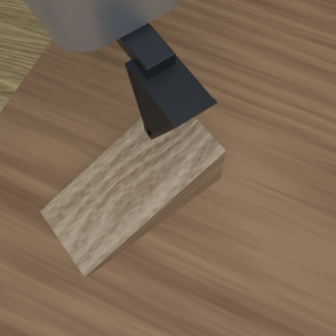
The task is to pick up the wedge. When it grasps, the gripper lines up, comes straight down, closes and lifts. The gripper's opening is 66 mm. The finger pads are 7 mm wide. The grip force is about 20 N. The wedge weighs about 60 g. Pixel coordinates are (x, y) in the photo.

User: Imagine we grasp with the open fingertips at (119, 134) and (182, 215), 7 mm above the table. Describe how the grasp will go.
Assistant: It's held firmly, and lifts cleanly.
